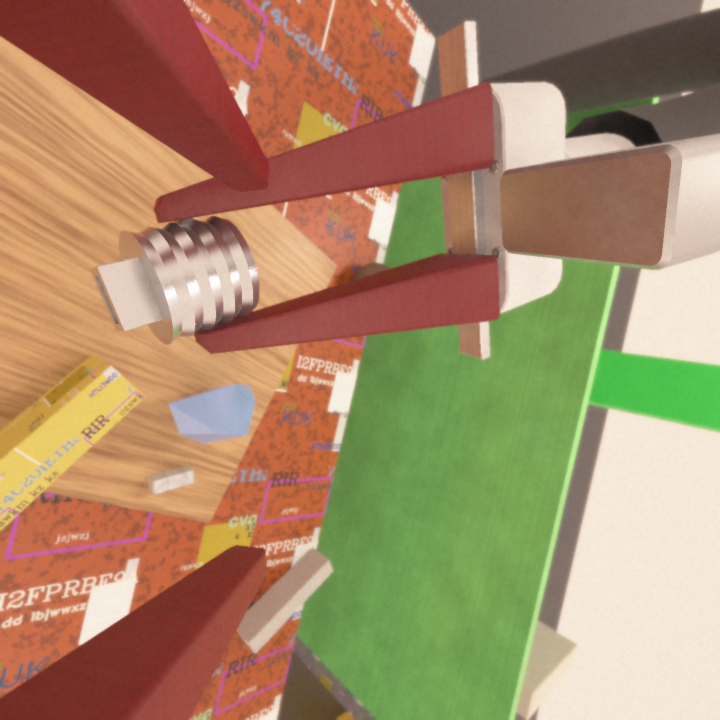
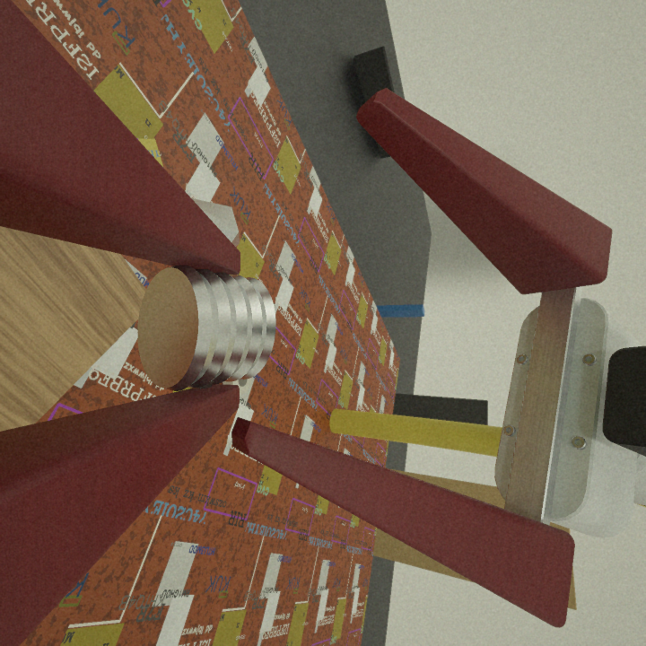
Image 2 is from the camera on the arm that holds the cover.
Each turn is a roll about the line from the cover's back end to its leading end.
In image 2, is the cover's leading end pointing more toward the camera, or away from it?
away
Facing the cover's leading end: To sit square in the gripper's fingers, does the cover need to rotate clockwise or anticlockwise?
clockwise
